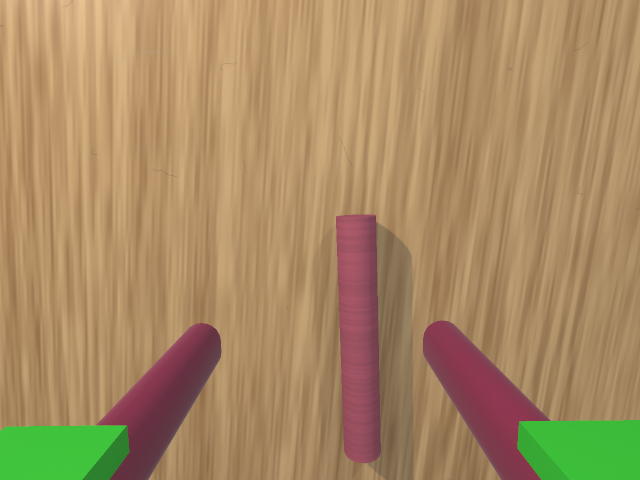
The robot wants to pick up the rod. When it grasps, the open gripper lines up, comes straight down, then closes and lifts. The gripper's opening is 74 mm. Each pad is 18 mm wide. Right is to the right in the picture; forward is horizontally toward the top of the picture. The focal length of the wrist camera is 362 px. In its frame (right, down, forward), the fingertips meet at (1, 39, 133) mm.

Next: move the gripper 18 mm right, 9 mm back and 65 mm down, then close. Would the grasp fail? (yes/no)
yes

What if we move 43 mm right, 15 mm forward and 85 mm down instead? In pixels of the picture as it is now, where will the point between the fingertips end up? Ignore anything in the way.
(393, 260)

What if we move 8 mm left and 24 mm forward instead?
(301, 282)

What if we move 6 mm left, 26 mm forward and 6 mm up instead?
(303, 280)
